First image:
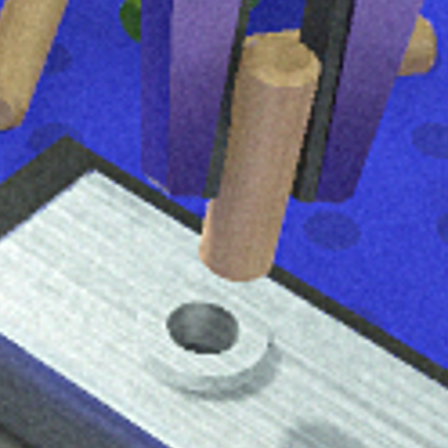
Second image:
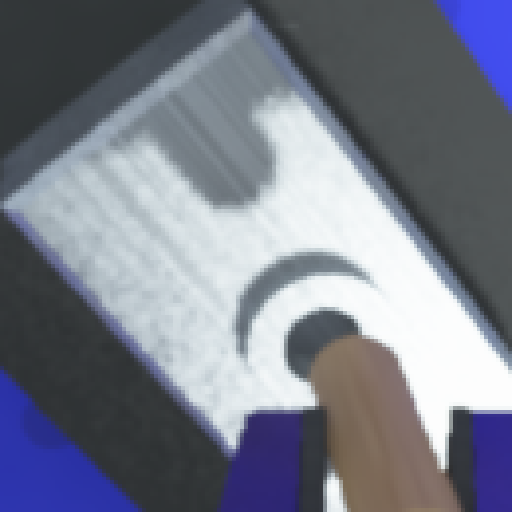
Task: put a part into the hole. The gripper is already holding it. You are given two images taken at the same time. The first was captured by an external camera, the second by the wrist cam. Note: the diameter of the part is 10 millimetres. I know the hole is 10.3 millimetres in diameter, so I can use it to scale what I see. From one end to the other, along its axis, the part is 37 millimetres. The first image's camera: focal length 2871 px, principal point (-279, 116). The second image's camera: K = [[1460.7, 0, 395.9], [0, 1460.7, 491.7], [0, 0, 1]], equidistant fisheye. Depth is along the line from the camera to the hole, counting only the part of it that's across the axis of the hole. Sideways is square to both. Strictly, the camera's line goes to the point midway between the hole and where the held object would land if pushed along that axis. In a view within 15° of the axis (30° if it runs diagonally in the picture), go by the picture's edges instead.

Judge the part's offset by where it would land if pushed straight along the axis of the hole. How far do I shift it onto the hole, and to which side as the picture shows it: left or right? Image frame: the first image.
2.6 mm to the left
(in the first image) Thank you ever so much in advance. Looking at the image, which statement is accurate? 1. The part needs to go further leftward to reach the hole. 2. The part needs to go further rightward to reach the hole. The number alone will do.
1
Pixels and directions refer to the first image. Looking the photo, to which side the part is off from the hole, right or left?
Right
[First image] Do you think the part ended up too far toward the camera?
Yes
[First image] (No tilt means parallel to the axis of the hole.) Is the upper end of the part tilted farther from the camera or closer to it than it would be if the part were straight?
farther
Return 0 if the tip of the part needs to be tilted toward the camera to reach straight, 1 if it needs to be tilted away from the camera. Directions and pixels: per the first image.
1
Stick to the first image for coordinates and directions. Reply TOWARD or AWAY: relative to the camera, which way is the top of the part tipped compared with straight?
AWAY
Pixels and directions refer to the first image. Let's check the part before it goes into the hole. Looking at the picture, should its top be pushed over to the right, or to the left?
Left
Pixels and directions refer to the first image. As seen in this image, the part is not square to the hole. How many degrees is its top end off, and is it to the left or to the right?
2 degrees, to the right
